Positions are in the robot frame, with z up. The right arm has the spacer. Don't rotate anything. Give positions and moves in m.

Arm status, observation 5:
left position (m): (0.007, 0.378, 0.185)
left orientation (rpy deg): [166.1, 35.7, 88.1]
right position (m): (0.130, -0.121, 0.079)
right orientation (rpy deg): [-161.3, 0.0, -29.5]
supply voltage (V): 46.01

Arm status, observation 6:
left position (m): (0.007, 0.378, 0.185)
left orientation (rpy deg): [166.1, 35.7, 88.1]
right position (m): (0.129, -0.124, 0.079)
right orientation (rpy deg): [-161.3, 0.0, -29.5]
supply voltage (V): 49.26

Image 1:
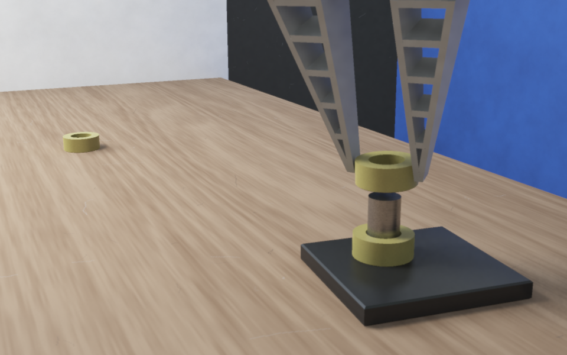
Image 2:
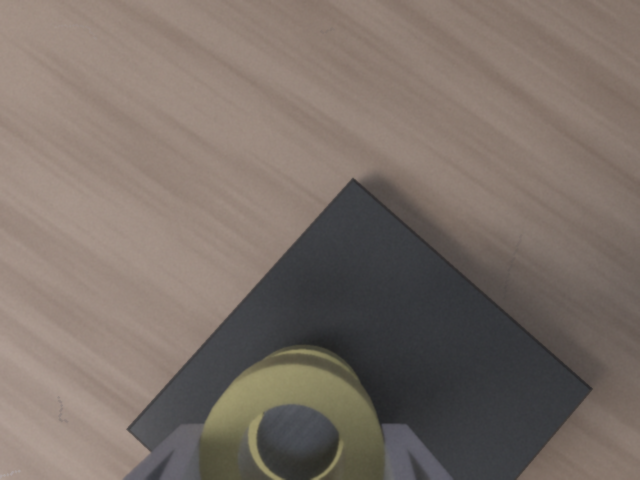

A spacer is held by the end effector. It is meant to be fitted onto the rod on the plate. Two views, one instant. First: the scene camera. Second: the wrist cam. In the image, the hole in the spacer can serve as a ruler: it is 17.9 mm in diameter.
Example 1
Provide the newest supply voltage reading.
49.26 V

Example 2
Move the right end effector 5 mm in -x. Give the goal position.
(0.124, -0.124, 0.079)
